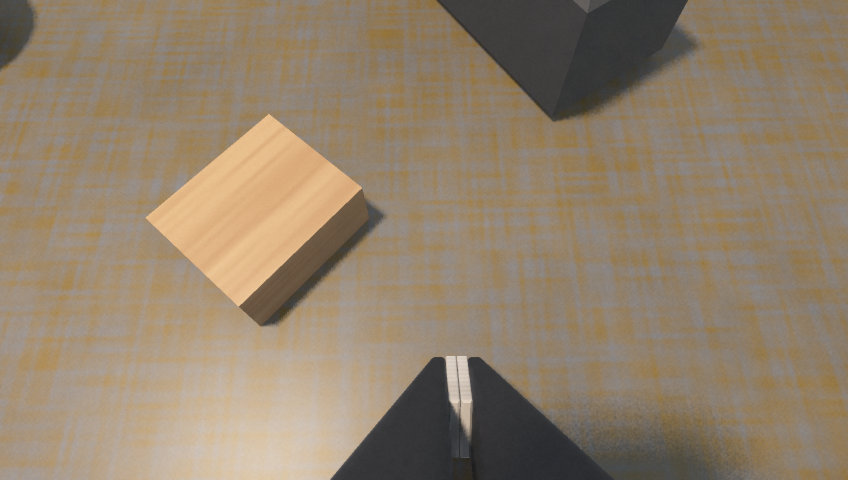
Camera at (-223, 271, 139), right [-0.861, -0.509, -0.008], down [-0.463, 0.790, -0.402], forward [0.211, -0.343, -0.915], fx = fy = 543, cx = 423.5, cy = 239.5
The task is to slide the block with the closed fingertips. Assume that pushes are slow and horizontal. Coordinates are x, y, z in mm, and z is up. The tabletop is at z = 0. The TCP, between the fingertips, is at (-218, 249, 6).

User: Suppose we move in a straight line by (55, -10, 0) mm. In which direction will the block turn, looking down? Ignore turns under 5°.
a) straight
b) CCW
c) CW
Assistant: a
